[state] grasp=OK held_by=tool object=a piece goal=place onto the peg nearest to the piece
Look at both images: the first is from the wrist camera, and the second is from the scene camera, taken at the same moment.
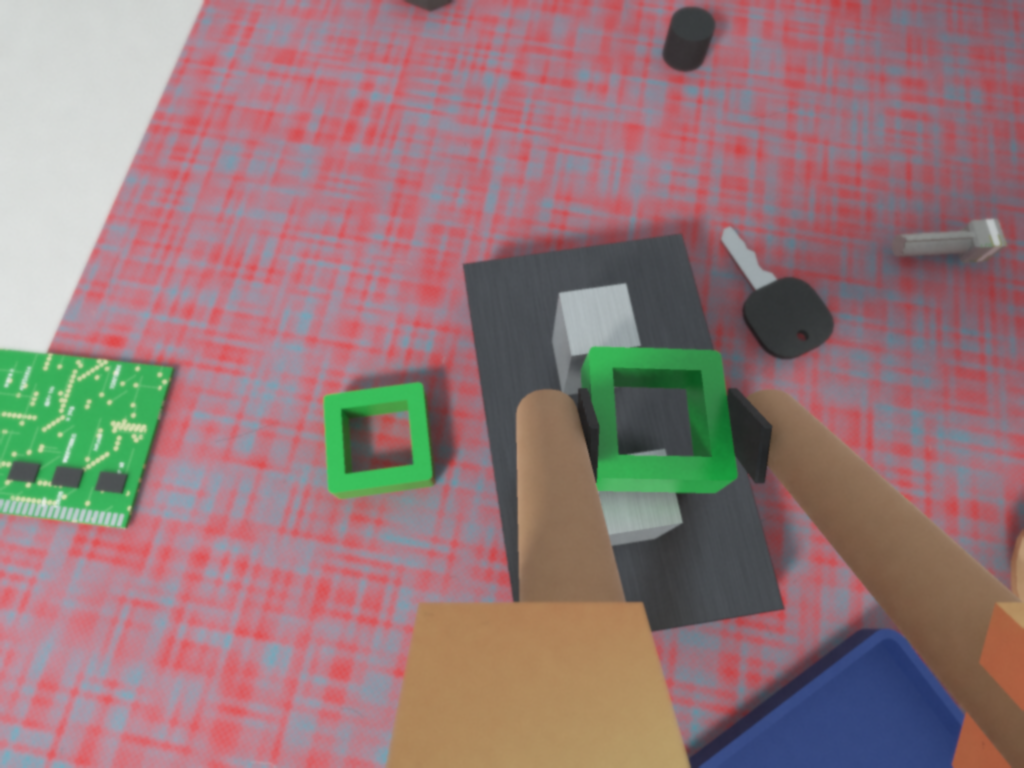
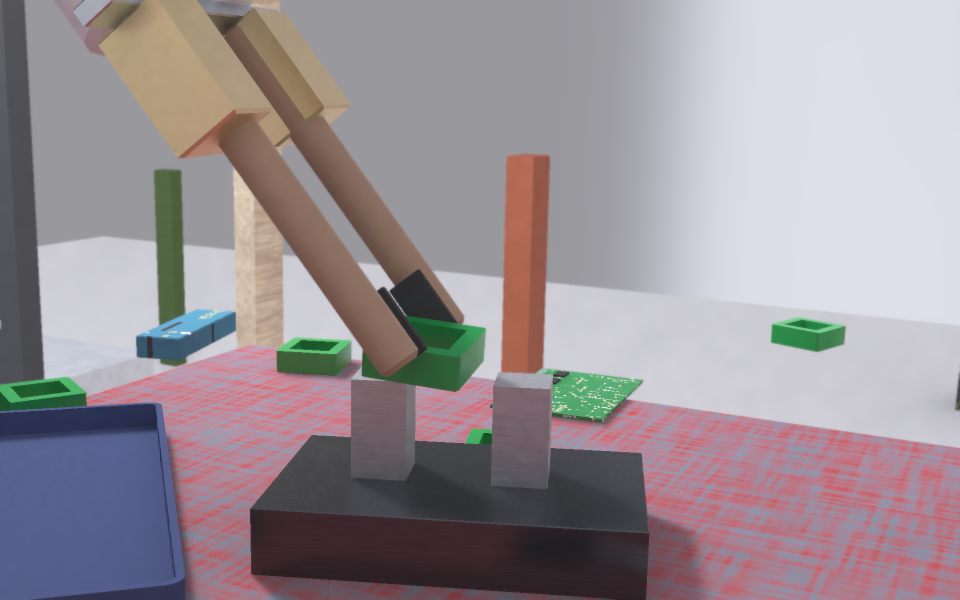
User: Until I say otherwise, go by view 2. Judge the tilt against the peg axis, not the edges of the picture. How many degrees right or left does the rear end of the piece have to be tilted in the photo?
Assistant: 2° left.
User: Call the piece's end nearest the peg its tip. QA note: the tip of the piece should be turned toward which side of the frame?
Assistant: Right
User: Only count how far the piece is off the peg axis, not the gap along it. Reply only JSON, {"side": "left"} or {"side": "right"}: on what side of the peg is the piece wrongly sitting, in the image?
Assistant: {"side": "right"}
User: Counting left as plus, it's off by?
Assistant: -12.7 mm
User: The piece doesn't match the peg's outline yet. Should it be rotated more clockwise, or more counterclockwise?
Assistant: It should be rotated more counterclockwise.
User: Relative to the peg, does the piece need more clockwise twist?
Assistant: No.
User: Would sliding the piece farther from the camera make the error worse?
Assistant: No
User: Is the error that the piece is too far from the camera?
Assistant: No
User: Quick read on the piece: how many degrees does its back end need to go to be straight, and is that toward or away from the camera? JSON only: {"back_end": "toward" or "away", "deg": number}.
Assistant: {"back_end": "away", "deg": 6}
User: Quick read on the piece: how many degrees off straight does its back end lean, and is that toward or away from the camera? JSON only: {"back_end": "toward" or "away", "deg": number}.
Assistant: {"back_end": "toward", "deg": 6}
